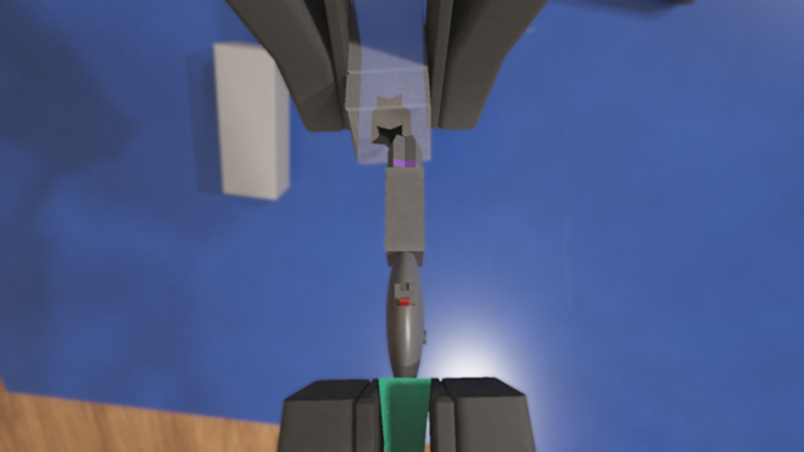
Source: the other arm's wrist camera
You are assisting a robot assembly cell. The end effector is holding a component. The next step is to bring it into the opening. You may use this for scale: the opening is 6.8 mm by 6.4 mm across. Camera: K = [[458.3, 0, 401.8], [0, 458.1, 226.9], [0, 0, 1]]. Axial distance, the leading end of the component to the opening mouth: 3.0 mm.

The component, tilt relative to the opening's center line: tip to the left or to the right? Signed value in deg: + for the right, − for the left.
+1.3
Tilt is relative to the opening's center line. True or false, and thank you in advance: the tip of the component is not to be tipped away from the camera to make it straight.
False
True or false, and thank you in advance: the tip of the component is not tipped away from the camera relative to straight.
True
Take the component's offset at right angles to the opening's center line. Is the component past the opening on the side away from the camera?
No
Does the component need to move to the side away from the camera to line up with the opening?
Yes
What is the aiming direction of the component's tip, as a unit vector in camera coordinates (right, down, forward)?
[0.00, -0.93, 0.36]
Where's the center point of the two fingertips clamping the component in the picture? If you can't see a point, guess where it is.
(405, 386)
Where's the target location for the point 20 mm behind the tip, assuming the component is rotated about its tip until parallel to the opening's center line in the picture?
(408, 253)
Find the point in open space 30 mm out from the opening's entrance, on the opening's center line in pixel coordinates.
(392, 309)
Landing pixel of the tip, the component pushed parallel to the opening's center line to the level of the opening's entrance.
(404, 126)
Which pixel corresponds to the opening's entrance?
(391, 137)
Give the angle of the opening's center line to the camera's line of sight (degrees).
47.2
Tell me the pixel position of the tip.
(404, 140)
